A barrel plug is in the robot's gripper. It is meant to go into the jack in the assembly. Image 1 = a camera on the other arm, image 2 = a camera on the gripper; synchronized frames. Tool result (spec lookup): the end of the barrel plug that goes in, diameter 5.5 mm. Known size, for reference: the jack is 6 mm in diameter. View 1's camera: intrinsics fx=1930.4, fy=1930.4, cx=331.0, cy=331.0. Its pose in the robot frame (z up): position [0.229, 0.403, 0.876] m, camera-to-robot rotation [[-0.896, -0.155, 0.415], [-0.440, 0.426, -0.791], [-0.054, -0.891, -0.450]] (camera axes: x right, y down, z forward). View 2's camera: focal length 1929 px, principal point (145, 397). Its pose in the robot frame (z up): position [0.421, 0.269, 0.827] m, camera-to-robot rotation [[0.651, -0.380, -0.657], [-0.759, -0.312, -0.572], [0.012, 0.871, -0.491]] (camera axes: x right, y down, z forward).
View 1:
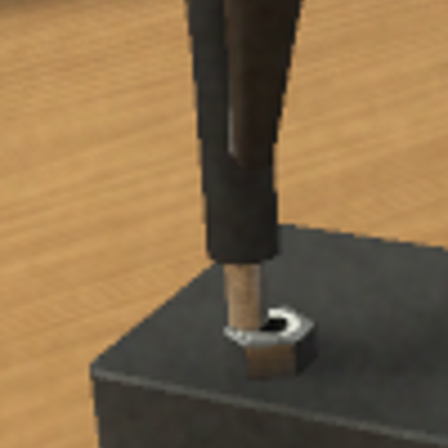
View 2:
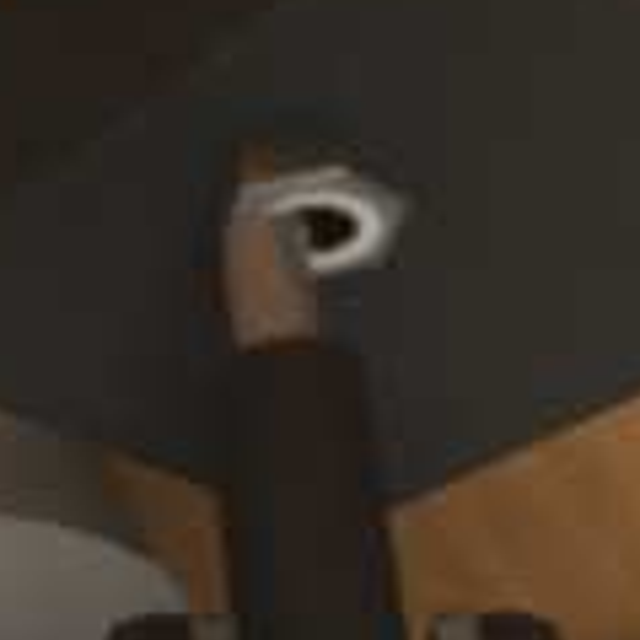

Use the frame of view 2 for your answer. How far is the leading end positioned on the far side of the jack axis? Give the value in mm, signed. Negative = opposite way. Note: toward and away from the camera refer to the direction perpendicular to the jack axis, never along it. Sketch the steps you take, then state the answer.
View 2: leading end at (262, 226), jack at (314, 230)
View 1: leading end at (249, 327), jack at (268, 325)
Let g be the gap along the axis, d the offset away from view 2's camera, and s the offset to the right in view 2
s ≈ -3.4 mm
In view 2 it looks -0.5 mm out along the axis: 0.83 g + 0.56 d + 0.01 s = -0.5
In view 1 it looks -2.7 mm across the axis (right is positive): 0.96 d - 0.28 s = -2.7
Solving: g = 2.0 mm, d = -3.8 mm
Answer: -3.8
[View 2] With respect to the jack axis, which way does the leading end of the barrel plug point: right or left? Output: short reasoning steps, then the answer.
Leading end at (262, 226)
20 mm back along its center line: (302, 511)
If it were straight, that would be at (276, 509)
The difference has a component of 25.4 px right
At about 17.12 px/mm, that's 25.4 / 17.12 = 1.5 mm
Its rear end leans asin(1.5 / 20) = 4° that way, so its leading end points left
Answer: Left
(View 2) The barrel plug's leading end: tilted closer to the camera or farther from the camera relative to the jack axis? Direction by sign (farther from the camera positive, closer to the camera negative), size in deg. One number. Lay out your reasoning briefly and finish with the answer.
Leading end at (262, 226)
20 mm back along its center line: (302, 511)
If it were straight, that would be at (276, 509)
The difference has a component of 4.8 px farther from the camera
At about 7.49 px/mm, that's 4.8 / 7.49 = 0.6 mm
Its rear end leans asin(0.6 / 20) = 2° that way, so its leading end points closer to the camera
Answer: -2
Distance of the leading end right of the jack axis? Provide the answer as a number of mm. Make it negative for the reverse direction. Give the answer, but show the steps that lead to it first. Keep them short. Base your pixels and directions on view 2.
Leading end at (262, 226), jack at (314, 230)
Gap along the axis ≈ 2.0 mm
Pushed straight in, it lands at (261, 200)
Its miss has a component of 52.1 px left
Scale that way ≈ 15.48 px/mm
Offset = 52.1 / 15.48 = 3.4 mm
Answer: -3.4
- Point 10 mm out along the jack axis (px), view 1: (263, 260)
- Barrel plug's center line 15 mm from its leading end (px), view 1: (241, 224)
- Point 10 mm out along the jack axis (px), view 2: (323, 361)
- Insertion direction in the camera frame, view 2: [-0.01, -0.87, 0.49]
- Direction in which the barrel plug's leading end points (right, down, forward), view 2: [-0.09, -0.88, 0.47]
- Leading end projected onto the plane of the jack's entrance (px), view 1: (250, 340)
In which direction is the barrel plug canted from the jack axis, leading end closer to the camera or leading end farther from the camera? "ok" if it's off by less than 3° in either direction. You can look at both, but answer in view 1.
Closer
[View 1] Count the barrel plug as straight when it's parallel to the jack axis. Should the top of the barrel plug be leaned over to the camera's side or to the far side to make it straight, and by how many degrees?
To the camera's side, 5 degrees.
